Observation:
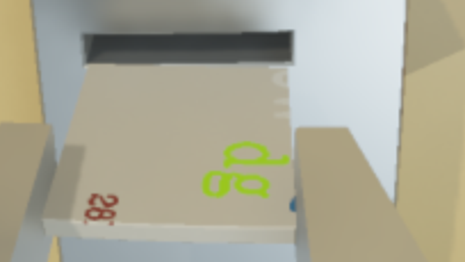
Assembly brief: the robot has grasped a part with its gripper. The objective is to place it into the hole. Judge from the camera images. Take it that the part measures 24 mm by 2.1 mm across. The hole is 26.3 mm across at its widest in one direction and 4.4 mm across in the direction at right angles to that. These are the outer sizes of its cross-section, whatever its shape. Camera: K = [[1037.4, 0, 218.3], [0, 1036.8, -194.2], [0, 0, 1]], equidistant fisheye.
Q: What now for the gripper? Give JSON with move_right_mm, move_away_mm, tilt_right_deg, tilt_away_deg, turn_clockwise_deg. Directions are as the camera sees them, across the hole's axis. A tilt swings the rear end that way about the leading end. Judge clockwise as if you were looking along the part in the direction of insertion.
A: {"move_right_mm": -0.2, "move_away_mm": -0.2, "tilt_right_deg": 1, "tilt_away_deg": 0, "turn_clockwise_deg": -1}
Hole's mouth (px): (187, 50)
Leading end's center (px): (188, 73)
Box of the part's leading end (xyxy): [89, 62, 287, 81]
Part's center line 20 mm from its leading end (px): (176, 164)
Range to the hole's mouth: 13.2 cm
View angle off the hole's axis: 28°
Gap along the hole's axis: 5.7 mm
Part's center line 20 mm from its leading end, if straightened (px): (181, 164)
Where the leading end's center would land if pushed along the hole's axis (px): (189, 51)
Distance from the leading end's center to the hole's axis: 0.3 mm
